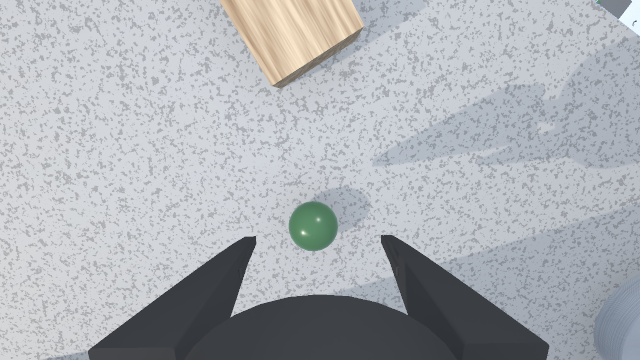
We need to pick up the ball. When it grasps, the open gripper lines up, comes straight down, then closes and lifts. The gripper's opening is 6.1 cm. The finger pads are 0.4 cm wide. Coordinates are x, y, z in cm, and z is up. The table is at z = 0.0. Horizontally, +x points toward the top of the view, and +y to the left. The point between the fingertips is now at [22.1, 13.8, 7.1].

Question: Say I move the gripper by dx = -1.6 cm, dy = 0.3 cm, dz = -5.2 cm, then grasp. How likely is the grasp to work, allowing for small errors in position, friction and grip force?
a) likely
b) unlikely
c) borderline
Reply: a

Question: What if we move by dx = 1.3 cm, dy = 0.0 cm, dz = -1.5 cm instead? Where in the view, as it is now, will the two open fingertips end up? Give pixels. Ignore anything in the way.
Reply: [260, 203] and [376, 202]

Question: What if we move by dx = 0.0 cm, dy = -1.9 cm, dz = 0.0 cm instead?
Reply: [294, 239] and [418, 238]
